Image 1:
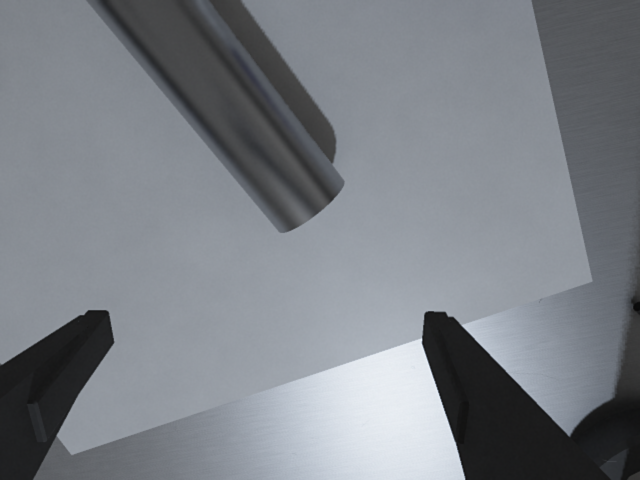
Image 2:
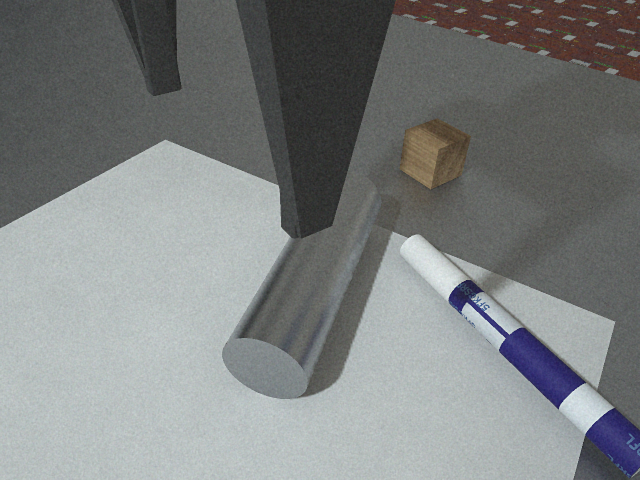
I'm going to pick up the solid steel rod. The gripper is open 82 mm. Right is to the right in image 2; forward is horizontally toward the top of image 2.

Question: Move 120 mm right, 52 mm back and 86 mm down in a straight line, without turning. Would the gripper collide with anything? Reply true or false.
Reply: false
